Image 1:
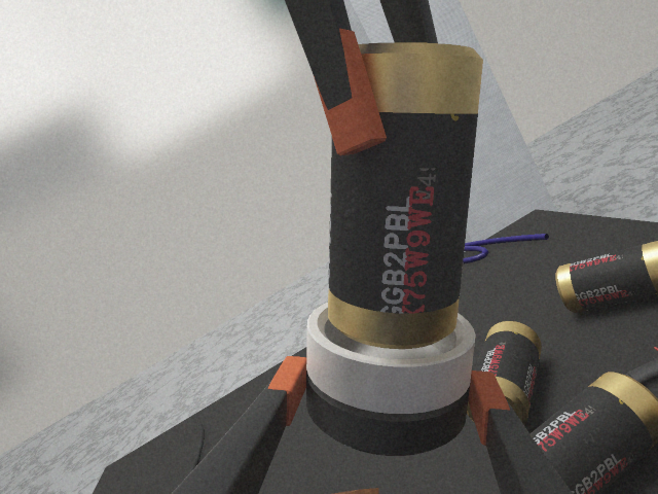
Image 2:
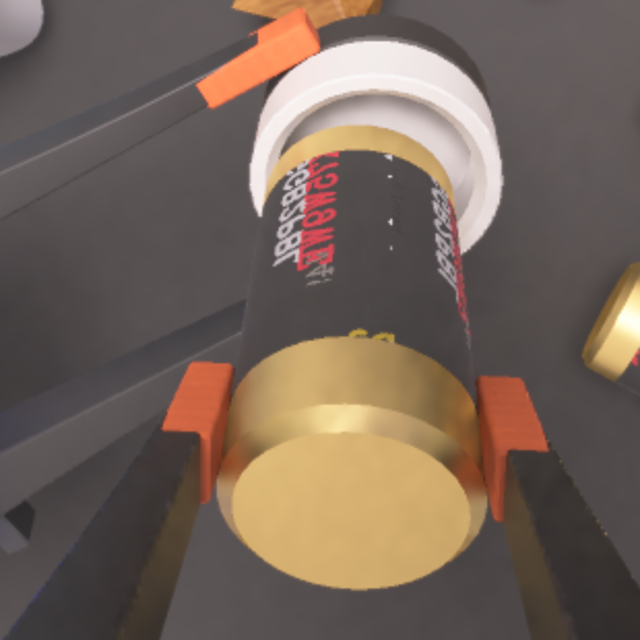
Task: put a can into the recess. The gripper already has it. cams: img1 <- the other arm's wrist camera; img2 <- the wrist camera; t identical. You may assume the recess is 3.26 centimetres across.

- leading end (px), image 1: (390, 323)
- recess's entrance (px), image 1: (389, 323)
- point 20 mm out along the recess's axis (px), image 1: (394, 245)
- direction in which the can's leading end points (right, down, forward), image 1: [-0.02, 0.96, 0.28]
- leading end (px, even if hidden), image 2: (358, 198)
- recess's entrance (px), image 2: (374, 185)
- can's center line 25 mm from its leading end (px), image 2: (355, 299)
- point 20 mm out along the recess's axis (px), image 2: (374, 262)
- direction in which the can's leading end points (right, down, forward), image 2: [0.09, -0.52, 0.85]
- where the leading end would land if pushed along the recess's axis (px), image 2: (358, 193)
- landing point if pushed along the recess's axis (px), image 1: (390, 328)
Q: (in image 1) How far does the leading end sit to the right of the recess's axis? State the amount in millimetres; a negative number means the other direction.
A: 0.2
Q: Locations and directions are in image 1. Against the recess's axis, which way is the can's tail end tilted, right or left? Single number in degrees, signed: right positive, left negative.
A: 0.0
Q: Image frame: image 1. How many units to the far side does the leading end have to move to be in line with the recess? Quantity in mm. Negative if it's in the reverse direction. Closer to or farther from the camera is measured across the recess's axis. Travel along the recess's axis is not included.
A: 3.0
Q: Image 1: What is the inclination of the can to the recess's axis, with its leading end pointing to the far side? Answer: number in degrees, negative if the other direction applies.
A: 0.0
